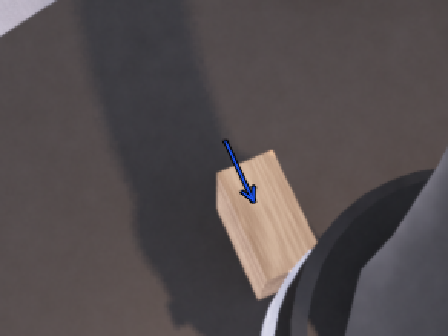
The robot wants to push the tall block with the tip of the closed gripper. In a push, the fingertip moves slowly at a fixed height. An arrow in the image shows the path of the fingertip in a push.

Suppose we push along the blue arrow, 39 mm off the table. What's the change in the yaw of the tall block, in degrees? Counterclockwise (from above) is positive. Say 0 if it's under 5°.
0
